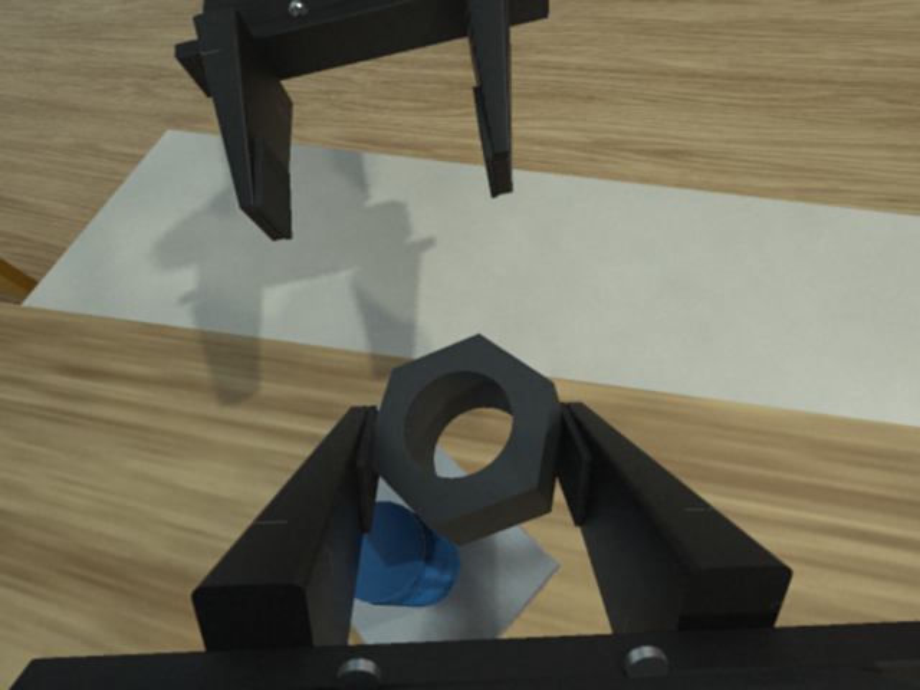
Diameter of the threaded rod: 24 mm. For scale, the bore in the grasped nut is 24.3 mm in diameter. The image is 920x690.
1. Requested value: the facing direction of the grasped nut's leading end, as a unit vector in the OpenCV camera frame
[0.29, 0.51, 0.81]
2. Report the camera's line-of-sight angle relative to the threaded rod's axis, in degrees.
20 degrees
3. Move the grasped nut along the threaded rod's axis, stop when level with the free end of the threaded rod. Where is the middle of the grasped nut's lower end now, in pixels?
(482,457)
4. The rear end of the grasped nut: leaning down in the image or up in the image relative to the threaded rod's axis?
up
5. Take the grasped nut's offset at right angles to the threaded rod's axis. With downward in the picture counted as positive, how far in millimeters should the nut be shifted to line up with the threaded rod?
+21.2 mm
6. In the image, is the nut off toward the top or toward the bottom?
Top
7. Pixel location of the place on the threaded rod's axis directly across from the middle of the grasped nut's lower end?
(372,547)
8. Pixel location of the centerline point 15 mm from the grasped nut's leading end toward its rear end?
(463,430)
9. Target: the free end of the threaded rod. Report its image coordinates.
(377,549)
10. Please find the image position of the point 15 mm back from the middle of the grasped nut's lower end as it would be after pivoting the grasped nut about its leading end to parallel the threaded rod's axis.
(470,433)
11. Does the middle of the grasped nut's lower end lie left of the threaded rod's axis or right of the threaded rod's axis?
right
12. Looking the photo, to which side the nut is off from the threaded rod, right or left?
Right
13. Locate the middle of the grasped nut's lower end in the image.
(480,453)
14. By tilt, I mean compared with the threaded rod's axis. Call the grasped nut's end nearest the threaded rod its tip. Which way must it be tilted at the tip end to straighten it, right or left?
left
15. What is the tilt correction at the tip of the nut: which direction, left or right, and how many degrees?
Left, 6°
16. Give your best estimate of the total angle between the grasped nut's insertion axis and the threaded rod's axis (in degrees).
7 degrees
